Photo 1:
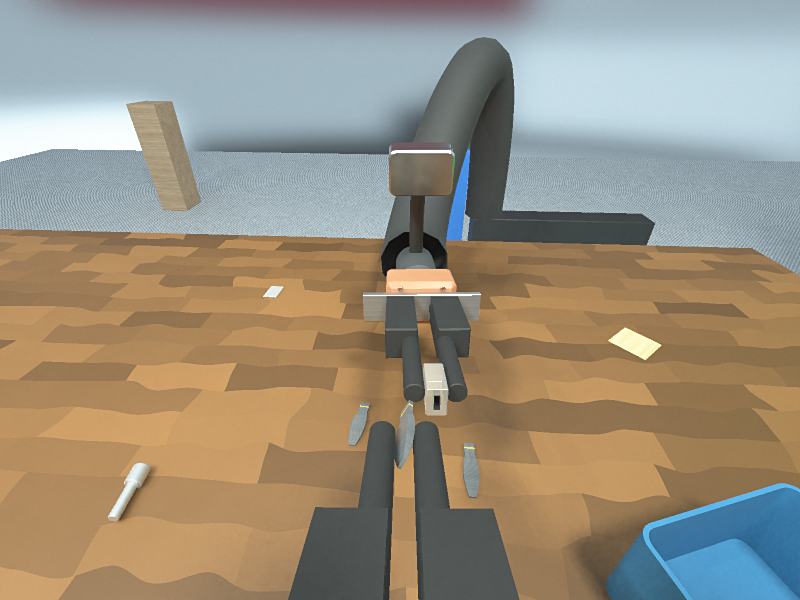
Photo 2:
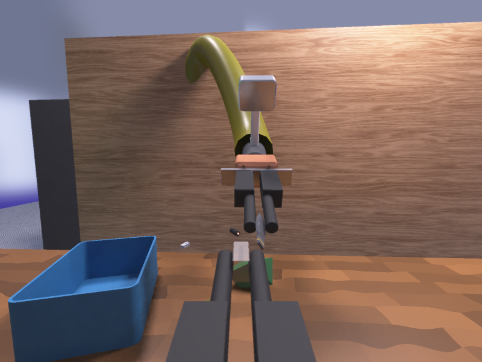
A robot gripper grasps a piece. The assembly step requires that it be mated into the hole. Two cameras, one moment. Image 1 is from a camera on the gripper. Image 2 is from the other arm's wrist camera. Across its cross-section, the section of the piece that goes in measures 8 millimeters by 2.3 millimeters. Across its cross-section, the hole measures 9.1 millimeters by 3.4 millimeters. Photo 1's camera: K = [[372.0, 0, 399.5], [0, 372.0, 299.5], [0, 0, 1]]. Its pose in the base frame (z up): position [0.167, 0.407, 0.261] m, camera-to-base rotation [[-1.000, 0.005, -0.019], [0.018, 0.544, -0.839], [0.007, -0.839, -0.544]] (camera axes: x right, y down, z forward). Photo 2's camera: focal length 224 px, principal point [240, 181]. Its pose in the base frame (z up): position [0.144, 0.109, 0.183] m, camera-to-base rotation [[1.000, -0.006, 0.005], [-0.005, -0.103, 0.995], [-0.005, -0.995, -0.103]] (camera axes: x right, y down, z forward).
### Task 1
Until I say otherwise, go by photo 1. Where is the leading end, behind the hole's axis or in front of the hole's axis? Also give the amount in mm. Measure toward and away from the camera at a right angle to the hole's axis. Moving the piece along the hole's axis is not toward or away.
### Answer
In front, 3.1 mm
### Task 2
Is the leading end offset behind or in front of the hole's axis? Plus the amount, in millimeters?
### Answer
In front, 3.1 mm
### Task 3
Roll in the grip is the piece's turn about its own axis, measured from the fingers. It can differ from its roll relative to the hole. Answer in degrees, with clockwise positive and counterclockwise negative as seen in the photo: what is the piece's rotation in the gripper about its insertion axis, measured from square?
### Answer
+31°
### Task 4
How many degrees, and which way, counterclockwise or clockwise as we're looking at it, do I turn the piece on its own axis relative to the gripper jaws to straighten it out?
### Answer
31 degrees counterclockwise
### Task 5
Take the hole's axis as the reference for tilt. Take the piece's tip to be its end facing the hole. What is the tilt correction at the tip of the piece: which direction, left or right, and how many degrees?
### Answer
Left, 4°
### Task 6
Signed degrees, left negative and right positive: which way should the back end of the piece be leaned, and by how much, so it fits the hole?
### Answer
+4°
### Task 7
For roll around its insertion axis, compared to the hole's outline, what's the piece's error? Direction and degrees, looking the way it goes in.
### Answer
Clockwise 31°
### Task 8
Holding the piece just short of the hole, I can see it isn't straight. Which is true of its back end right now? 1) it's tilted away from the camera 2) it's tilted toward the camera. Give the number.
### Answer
2
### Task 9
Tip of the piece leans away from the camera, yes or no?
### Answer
Yes
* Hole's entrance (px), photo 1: [437, 402]
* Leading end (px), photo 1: [407, 406]
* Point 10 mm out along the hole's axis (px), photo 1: [439, 416]
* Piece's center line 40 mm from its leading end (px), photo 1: [402, 458]
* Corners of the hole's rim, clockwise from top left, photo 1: [434, 395], [440, 395], [440, 409], [433, 409]
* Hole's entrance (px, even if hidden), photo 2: [240, 251]
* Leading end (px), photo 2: [260, 246]
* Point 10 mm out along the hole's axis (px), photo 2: [240, 244]
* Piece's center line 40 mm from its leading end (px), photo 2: [260, 217]
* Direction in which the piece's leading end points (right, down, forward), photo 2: [-0.08, 0.42, -0.90]
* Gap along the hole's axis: 4.5 mm
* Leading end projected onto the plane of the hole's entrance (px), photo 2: [261, 249]
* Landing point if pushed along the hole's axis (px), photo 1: [407, 400]
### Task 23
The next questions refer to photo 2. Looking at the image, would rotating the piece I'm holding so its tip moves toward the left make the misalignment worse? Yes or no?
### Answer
Yes
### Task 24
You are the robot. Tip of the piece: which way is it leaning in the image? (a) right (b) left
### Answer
b
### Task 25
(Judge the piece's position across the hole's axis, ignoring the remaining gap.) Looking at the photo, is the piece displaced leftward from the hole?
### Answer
No
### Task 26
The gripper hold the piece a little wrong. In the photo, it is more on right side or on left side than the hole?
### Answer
Right side
